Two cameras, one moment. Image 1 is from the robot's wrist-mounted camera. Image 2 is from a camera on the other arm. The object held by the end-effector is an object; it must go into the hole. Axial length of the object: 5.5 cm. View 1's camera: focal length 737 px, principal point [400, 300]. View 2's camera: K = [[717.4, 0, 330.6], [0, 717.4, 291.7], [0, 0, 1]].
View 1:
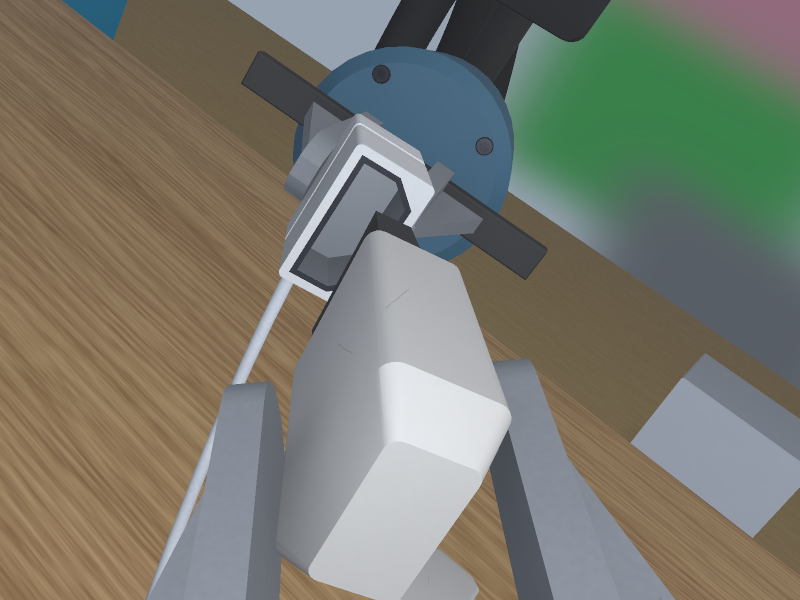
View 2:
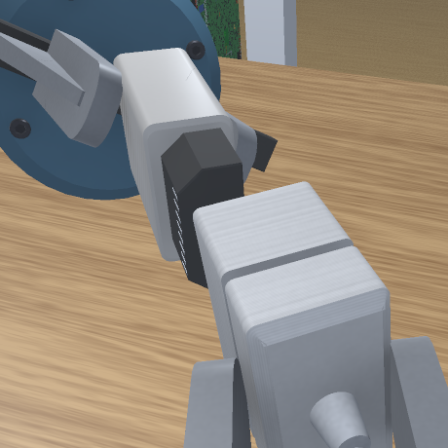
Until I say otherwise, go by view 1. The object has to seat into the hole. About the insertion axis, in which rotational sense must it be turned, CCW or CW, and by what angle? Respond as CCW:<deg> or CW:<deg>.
CW:5
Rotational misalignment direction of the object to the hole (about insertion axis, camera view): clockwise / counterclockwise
counterclockwise
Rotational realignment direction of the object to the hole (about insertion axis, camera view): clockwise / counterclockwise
clockwise
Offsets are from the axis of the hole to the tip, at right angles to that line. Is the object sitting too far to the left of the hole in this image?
No
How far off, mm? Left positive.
-2.2 mm
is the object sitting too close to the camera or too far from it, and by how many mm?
too far from the camera, 2.7 mm
